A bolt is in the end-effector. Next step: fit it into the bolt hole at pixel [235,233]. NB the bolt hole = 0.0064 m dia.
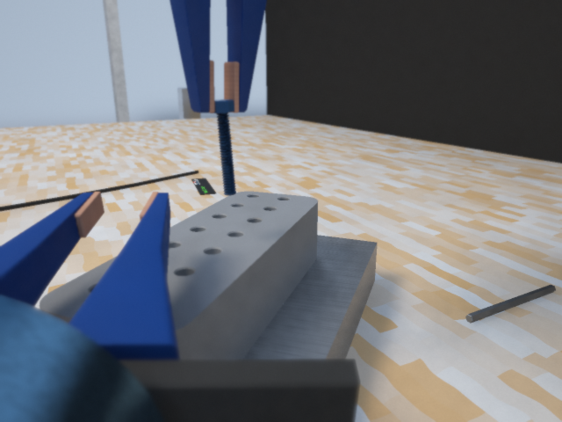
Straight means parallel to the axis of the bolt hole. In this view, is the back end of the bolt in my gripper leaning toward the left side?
Yes
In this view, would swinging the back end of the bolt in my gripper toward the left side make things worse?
Yes
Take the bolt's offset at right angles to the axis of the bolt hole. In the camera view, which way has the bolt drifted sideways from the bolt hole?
To the left
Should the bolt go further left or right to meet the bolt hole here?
right
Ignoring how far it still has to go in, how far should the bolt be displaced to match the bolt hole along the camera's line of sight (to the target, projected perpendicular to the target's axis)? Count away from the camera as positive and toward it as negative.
+7.7 mm
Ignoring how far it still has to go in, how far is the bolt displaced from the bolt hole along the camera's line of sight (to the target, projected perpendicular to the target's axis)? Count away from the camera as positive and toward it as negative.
-7.7 mm
